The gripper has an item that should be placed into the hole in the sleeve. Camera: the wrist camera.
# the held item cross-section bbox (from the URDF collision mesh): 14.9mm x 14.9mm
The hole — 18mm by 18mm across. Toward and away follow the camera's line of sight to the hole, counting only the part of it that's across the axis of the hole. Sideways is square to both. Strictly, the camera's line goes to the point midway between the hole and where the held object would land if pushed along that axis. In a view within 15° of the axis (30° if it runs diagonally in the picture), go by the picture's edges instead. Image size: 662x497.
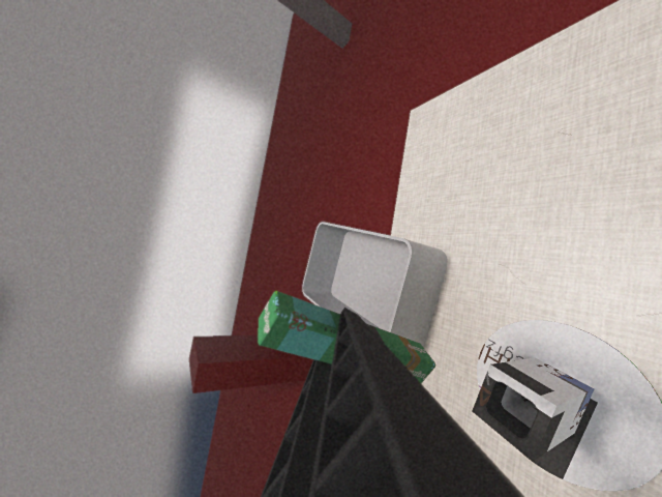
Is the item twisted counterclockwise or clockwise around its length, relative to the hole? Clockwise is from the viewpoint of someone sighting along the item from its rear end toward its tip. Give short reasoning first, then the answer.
Across its tip, its midline runs from (410, 374) to (427, 353)
Matched to the hole, that would run from (412, 376) to (425, 351)
So it's rolled about 13° clockwise
So: clockwise

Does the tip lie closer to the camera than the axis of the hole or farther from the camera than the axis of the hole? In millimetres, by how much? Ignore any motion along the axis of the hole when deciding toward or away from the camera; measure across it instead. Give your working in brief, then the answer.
Tip at (419, 364), hole at (509, 408)
Gap along the axis ≈ 34.6 mm
Pushed straight in, it lands at (458, 359)
Its miss has a component of 26.3 px farther from the camera
Scale that way ≈ 1.82 px/mm
Offset = 26.3 / 1.82 = 14.5 mm
So: 14.5 mm farther

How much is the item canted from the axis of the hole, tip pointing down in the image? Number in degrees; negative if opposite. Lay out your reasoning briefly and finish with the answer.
Tip at (419, 364)
50 mm back along its center line: (336, 338)
If it were straight, that would be at (335, 373)
The difference has a component of 33.9 px up in the image
At about 2.7 px/mm, that's 33.9 / 2.7 = 12.6 mm
Its rear end leans asin(12.6 / 50) = 15° that way, so its tip points down in the image
So: 15

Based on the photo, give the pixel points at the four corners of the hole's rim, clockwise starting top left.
(496, 378), (539, 407), (523, 442), (483, 410)

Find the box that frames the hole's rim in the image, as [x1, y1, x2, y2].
[483, 378, 539, 442]

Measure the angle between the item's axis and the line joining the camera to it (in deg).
40

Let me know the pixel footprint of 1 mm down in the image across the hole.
2.8

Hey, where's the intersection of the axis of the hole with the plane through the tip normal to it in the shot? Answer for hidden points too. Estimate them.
(469, 423)
